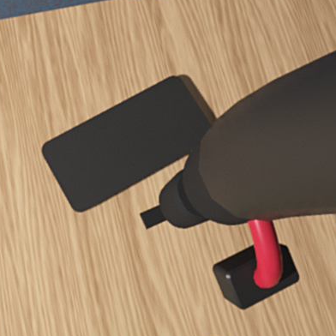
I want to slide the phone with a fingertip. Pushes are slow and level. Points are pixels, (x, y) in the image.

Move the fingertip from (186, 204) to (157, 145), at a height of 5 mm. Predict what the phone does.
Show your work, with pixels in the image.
In the image, it goes mostly up.
The center of mass is at (128, 142).
The push's line passes right of the center of mass.
Pushing up, right of the center of mass, turns it counterclockwise.
Answer: It slides, and turns counterclockwise by about 15° (seen from above).
